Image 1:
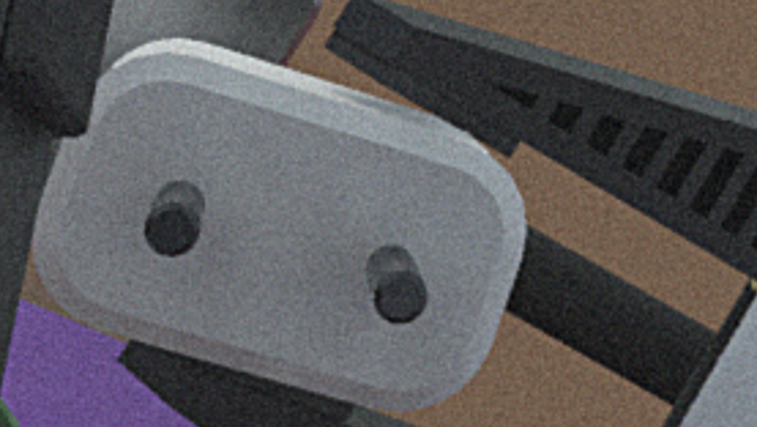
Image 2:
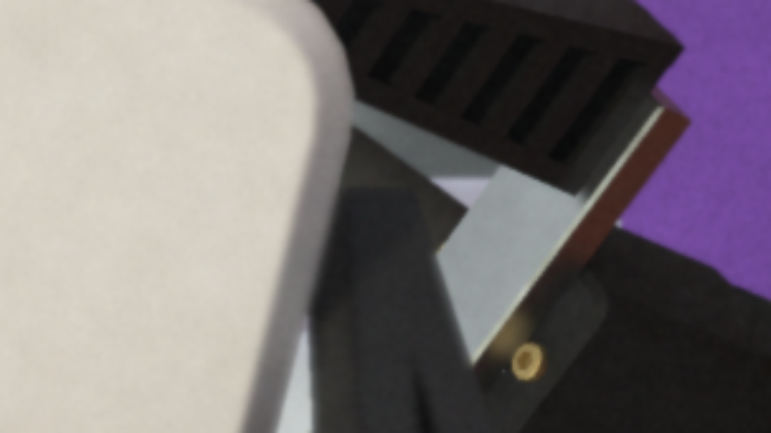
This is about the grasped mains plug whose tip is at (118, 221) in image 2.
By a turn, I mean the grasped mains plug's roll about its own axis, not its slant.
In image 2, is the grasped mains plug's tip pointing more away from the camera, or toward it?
Away

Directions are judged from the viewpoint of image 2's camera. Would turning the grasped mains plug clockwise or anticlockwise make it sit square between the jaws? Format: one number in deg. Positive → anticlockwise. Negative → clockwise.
13.5

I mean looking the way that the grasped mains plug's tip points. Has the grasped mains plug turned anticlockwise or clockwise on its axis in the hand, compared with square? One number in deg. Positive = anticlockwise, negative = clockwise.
-13.5

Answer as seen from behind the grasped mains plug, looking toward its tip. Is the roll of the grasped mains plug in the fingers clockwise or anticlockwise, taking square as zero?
Clockwise

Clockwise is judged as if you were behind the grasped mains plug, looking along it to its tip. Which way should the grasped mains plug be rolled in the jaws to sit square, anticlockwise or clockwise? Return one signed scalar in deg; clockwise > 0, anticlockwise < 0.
-13.5

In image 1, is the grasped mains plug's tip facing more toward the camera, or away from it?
Toward
